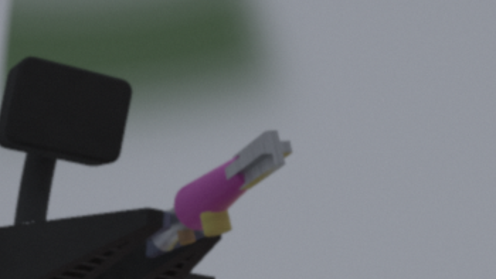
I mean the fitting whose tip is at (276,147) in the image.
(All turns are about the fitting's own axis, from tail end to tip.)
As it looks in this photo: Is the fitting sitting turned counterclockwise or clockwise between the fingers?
counterclockwise
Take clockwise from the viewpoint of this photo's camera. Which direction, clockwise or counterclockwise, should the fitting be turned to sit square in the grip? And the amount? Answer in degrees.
clockwise, 16 deg
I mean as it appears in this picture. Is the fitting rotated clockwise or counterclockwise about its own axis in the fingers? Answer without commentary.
counterclockwise
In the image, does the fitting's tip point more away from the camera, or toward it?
toward
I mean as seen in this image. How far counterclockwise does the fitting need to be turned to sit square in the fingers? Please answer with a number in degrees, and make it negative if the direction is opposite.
-16
